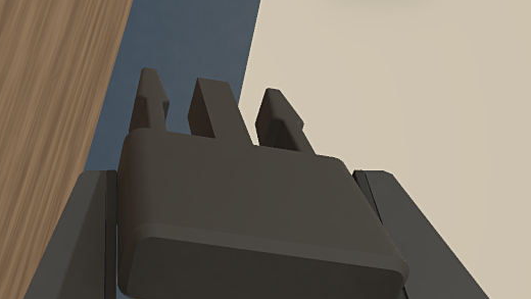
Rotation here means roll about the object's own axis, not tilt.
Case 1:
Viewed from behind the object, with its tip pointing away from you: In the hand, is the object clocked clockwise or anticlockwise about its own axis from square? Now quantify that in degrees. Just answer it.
10° clockwise
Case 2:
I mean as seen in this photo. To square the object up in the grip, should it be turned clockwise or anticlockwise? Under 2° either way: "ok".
Anticlockwise
